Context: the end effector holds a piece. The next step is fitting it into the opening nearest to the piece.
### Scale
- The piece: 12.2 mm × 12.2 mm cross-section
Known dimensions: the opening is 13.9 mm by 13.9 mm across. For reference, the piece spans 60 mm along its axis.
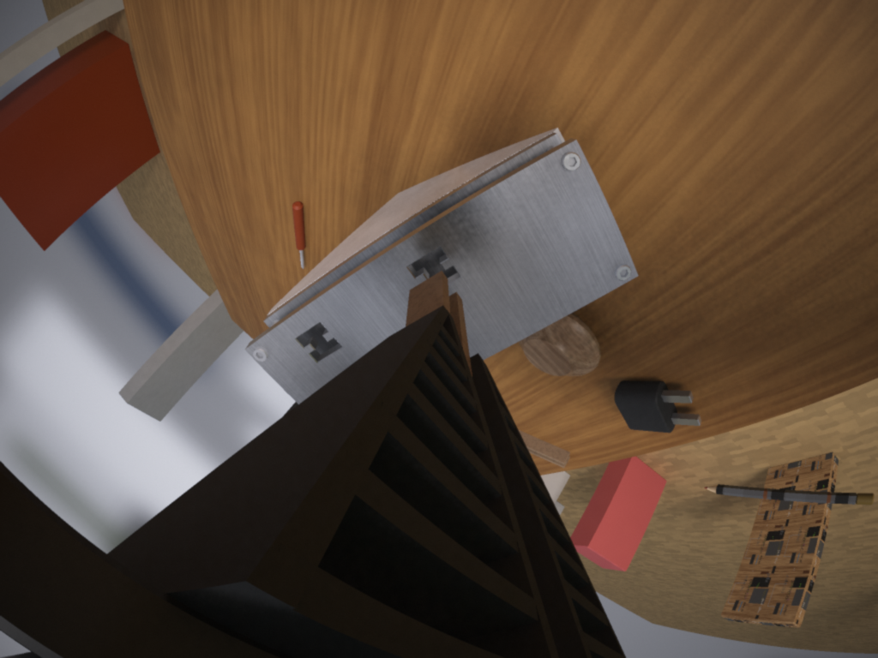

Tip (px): [436, 294]
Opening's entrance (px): [434, 272]
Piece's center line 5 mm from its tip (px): [436, 301]
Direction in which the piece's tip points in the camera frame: [-0.01, -0.51, 0.86]
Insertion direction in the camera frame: [-0.01, -0.51, 0.86]
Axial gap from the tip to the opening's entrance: 19 mm
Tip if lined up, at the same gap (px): [434, 295]
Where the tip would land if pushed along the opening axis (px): [435, 271]
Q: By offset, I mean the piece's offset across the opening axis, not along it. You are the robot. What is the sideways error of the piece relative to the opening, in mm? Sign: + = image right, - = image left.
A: +1 mm
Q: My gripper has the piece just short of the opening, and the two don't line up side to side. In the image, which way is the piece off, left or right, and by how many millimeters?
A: Right, 1 mm
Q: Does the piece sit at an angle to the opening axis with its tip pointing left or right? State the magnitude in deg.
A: Left, 0.3°
